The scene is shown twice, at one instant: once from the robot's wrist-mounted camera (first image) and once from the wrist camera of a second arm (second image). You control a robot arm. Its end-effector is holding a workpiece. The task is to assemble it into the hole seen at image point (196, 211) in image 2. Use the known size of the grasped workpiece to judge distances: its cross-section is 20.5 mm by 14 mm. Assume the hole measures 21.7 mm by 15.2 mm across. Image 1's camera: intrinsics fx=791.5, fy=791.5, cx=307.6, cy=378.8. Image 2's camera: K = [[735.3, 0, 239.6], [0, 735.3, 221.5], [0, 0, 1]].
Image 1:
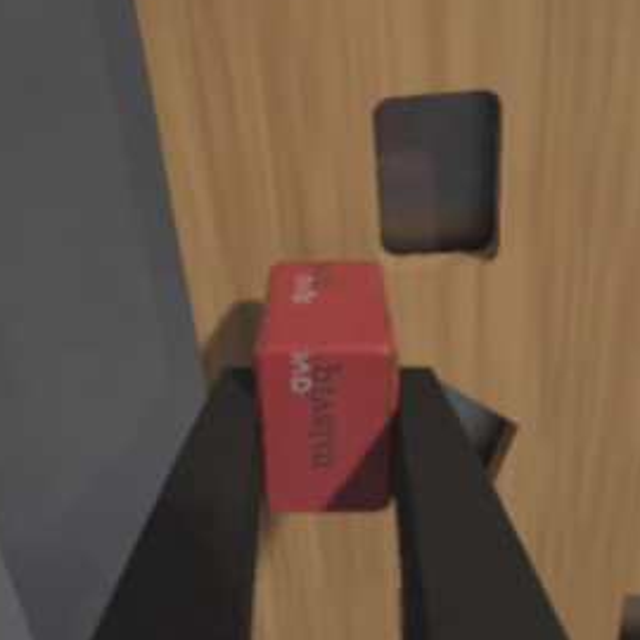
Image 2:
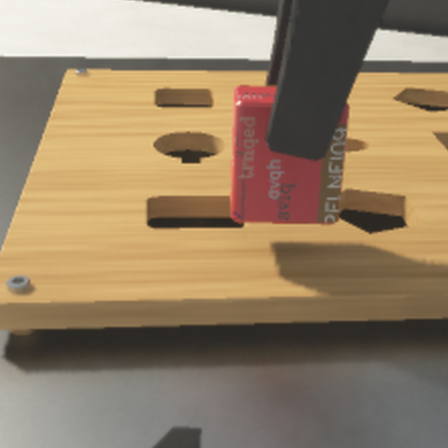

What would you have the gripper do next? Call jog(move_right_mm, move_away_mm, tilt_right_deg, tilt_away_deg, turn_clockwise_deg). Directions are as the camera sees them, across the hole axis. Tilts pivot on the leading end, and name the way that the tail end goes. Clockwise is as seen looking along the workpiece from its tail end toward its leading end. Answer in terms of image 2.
jog(-17.6, 12.5, 0, -4, -4)

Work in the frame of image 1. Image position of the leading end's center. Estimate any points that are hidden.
(326, 335)

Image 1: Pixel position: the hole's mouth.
(437, 185)

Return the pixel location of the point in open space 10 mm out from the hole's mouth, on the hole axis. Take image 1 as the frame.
(442, 211)

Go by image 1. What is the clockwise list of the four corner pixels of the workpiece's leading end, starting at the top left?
(273, 264), (378, 263), (374, 399), (279, 400)

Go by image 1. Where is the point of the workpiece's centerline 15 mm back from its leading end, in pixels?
(326, 395)

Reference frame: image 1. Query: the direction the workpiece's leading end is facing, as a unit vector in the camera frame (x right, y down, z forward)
[0.02, -0.49, 0.87]

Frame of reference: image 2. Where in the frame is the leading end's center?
(282, 210)

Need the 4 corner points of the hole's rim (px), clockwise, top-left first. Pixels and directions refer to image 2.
(146, 196), (243, 195), (250, 227), (145, 228)

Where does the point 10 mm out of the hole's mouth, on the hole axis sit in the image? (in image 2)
(197, 169)

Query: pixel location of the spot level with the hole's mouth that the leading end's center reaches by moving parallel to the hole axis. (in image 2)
(280, 243)

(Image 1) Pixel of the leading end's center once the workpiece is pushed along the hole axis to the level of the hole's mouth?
(330, 310)

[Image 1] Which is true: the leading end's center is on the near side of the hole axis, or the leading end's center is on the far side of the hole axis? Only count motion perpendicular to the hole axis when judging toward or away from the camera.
Far side

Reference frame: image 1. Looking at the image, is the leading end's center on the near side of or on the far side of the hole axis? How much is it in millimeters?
17.1 mm to the far side
